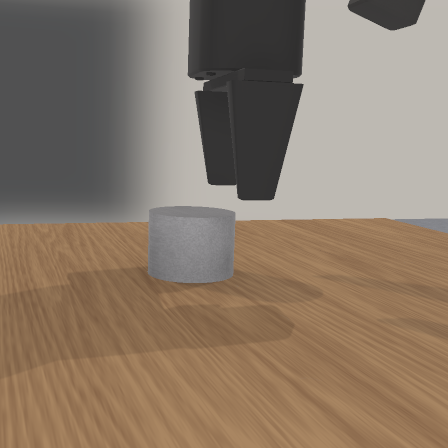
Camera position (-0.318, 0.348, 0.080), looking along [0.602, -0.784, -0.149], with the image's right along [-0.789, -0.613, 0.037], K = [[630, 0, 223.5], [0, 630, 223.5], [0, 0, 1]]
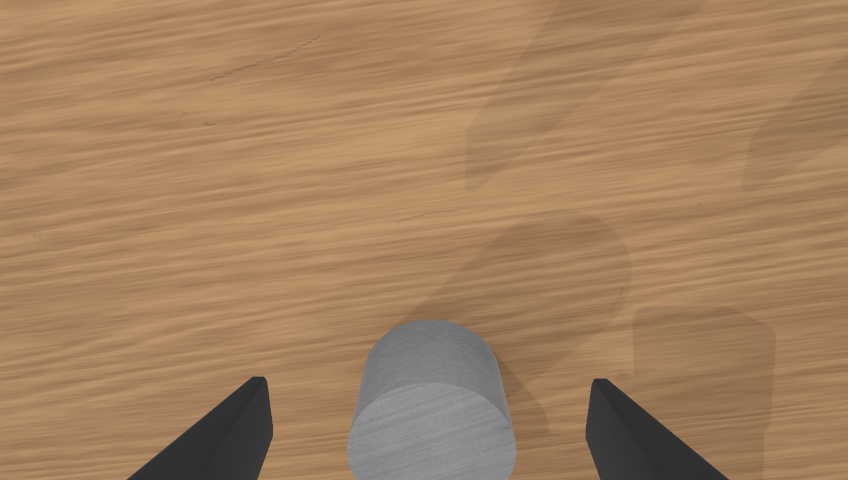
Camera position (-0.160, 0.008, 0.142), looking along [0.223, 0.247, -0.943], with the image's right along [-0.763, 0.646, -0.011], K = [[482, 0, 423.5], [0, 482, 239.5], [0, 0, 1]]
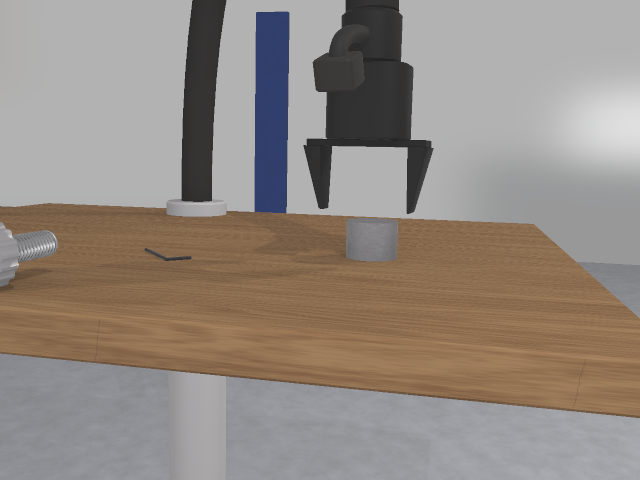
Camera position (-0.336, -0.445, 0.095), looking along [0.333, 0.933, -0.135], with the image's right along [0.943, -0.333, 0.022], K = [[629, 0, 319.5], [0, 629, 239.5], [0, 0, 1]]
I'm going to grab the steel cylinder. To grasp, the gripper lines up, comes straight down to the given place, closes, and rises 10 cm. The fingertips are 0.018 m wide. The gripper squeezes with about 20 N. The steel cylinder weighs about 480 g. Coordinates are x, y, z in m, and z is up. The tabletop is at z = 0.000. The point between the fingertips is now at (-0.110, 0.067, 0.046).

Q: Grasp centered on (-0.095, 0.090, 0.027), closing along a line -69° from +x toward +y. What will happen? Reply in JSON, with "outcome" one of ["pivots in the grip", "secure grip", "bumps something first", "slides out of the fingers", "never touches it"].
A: {"outcome": "secure grip"}
